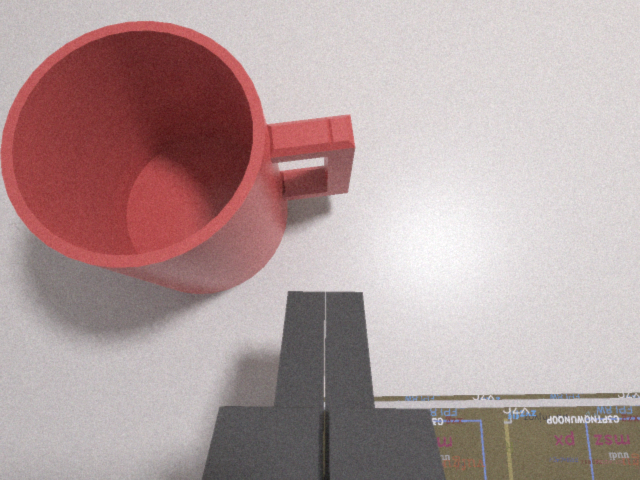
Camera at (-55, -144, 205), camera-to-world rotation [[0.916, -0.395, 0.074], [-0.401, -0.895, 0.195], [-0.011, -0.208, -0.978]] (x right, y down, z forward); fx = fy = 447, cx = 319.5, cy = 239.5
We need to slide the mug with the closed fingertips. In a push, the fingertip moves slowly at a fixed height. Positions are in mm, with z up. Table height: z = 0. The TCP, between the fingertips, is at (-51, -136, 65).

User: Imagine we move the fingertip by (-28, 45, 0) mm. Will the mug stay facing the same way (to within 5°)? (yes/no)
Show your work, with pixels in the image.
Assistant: The push goes from (325, 305) to (191, 213).
In the image, it goes mostly left.
The center of mass is at (197, 186). Projected to the push's height, it's at (172, 156).
The push's line passes below the center of mass.
Pushing left, below the center of mass, turns it clockwise.
Answer: no
